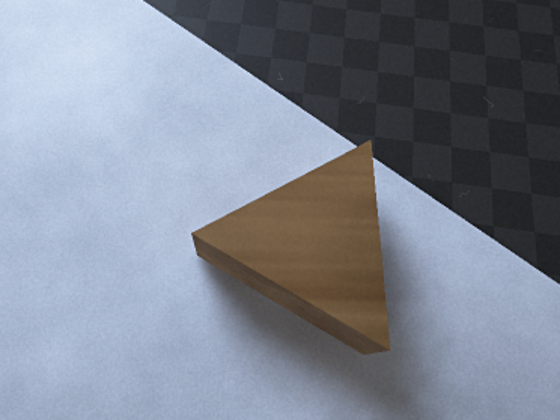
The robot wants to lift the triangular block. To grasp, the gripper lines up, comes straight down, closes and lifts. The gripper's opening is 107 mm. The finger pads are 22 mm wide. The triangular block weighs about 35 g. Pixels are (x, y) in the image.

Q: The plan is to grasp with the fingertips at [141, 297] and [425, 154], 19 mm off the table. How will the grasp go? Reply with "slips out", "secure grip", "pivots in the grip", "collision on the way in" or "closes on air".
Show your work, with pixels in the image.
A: Way in: clear.
The fingers overlap it by 14 mm from their tips.
Width at the pads: 64 mm
Once gripped, the pads press on it head-on.
Weight: about 35 g
Center of mass: [309, 247], 12 mm horizontally from the middle of where it's gripped
The pads can hold that.
Answer: secure grip
